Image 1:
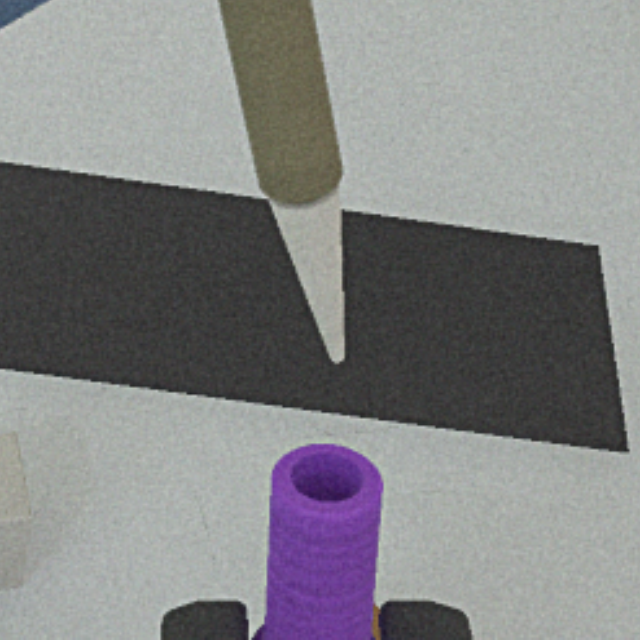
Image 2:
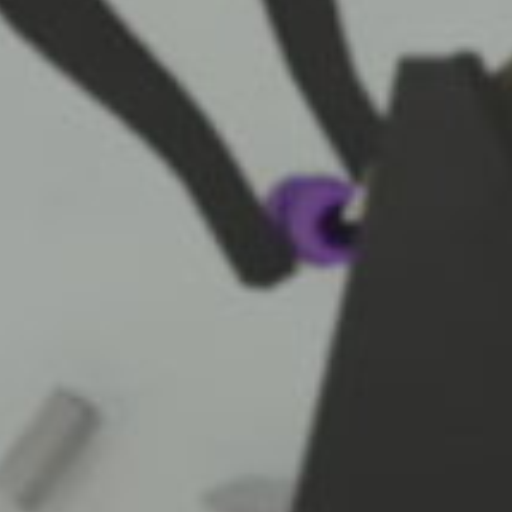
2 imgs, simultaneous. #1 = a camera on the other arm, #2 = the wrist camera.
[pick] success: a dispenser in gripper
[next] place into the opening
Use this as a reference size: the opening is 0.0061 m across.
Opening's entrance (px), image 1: (327, 477)
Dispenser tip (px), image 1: (337, 357)
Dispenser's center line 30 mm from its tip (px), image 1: (272, 39)
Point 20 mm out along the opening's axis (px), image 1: (339, 275)
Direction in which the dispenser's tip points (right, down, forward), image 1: [0.20, 0.84, 0.50]
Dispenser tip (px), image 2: (348, 215)
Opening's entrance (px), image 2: (341, 226)
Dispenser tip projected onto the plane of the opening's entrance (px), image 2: (333, 212)
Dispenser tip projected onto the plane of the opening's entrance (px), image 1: (329, 492)

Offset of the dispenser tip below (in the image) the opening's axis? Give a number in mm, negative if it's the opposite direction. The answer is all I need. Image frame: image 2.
-2

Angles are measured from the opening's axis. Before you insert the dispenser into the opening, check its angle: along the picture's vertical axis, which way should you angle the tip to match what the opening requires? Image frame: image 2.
Up

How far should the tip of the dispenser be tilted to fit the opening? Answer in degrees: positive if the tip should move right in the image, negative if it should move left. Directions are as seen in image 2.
+7°

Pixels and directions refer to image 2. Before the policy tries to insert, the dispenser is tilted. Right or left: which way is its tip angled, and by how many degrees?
Left, 7 degrees
